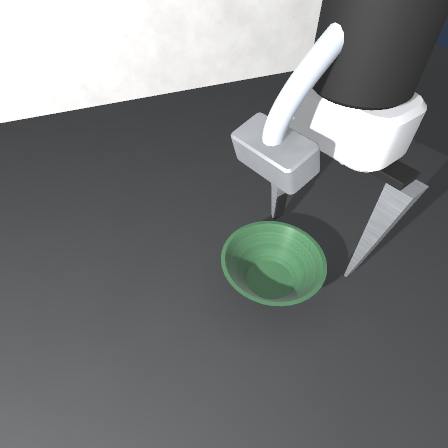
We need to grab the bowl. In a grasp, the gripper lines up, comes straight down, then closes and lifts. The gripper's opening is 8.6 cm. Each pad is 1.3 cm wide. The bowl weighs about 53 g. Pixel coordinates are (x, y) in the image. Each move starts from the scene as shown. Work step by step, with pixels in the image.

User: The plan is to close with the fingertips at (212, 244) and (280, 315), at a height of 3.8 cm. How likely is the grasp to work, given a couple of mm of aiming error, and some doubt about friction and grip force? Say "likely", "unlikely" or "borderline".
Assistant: Way in: clear.
Between the pads: nothing. They close 0.3 cm short of it.
Answer: unlikely

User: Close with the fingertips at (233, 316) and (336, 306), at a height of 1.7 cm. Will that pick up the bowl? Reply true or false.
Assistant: Way in: clear.
The fingers overlap it by 1.8 cm from their tips.
They meet a corner or a slope.
That's too steep for friction to hold.
Answer: false
